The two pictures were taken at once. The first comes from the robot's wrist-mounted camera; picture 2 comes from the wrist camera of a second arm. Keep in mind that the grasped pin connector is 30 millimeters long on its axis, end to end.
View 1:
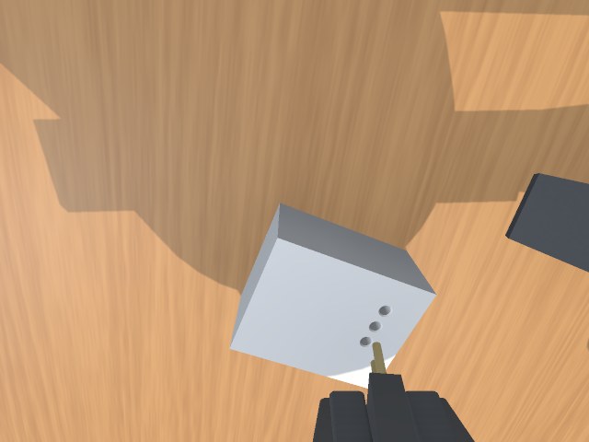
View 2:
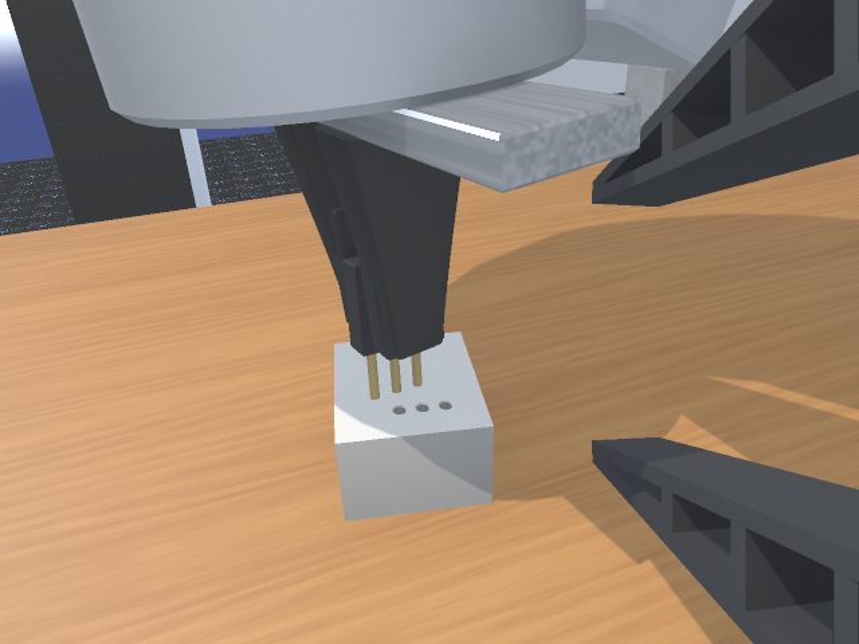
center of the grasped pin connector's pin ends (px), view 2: (396, 390)
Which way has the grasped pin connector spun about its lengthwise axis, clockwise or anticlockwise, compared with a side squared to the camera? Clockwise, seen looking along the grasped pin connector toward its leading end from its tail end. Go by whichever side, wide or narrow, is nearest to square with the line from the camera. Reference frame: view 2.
anticlockwise
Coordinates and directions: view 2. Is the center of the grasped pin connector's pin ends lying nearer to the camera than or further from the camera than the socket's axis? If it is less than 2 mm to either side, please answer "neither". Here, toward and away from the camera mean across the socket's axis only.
neither
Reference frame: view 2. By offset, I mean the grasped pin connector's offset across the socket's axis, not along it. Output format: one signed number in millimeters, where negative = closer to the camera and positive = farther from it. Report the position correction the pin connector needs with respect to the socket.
2
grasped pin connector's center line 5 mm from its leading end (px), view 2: (395, 369)
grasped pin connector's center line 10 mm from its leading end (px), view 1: (380, 398)
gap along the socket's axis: 6 mm
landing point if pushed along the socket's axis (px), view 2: (398, 413)
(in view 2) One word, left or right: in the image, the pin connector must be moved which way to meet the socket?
right
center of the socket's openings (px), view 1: (375, 326)
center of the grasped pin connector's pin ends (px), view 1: (374, 362)
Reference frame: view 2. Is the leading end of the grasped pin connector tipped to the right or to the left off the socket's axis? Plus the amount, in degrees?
0°
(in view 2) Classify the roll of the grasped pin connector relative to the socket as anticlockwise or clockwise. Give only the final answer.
anticlockwise
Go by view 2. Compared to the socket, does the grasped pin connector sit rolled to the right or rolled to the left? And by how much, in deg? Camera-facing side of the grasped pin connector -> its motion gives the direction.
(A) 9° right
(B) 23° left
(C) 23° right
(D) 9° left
C
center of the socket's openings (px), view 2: (423, 407)
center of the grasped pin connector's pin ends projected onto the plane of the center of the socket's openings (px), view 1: (369, 344)
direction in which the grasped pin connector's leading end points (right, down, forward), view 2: [0.05, 0.93, 0.37]
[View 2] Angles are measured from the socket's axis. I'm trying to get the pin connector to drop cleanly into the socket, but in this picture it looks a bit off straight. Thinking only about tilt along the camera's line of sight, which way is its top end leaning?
Away from the camera
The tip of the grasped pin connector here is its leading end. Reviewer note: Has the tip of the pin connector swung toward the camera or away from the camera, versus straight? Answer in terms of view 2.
The tip has swung 7° toward the camera.
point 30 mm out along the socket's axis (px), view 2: (417, 283)
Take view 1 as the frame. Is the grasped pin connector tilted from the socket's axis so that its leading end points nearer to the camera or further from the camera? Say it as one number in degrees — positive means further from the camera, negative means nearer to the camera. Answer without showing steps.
+5
